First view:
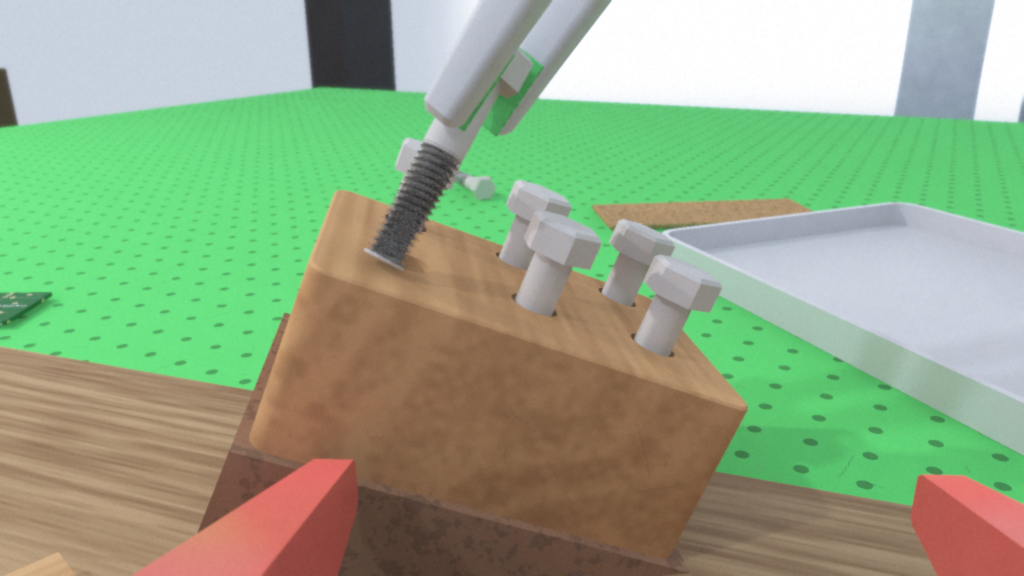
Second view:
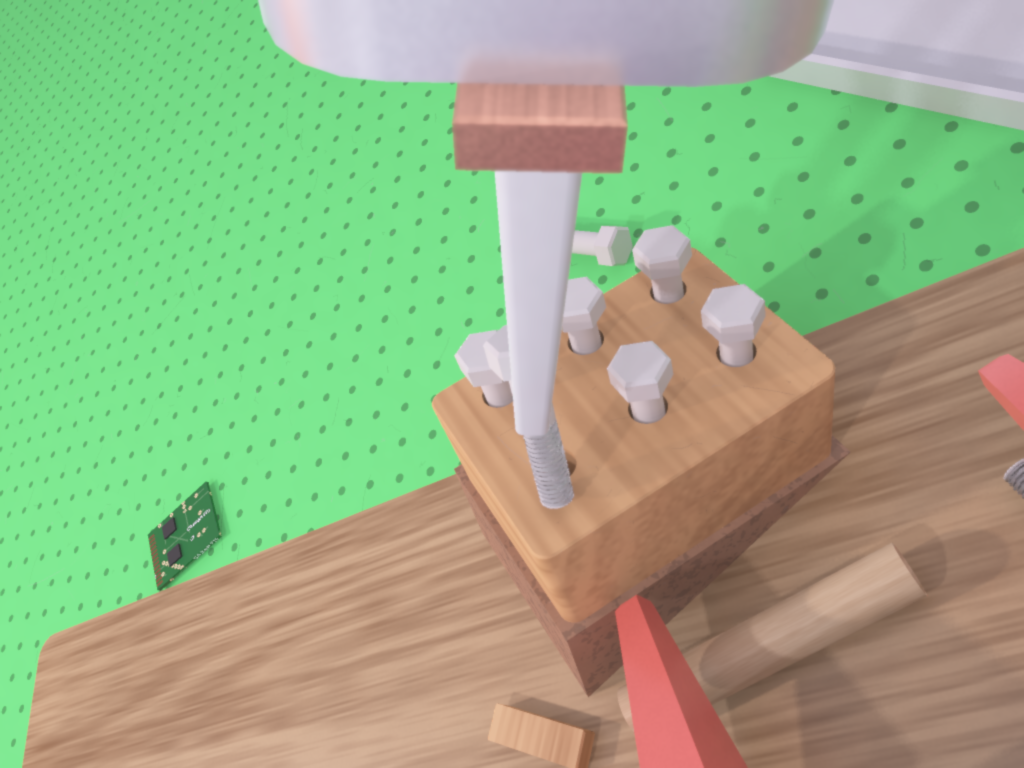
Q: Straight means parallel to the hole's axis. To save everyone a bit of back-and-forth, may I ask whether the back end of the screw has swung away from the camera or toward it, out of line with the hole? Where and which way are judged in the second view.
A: Away

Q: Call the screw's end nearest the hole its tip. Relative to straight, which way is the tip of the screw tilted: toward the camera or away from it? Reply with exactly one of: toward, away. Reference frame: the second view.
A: toward

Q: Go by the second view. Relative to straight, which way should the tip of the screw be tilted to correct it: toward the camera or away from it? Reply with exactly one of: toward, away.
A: away

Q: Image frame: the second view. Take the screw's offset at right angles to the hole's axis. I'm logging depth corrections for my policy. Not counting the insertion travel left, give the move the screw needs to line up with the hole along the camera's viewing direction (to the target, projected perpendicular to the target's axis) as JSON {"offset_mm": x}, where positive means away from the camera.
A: {"offset_mm": 9}

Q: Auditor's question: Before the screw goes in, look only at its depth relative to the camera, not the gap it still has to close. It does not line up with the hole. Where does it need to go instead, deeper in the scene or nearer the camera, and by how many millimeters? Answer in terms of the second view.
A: Deeper in the scene, 9 mm

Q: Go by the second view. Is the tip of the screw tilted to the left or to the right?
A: The tip is tilted to the left.
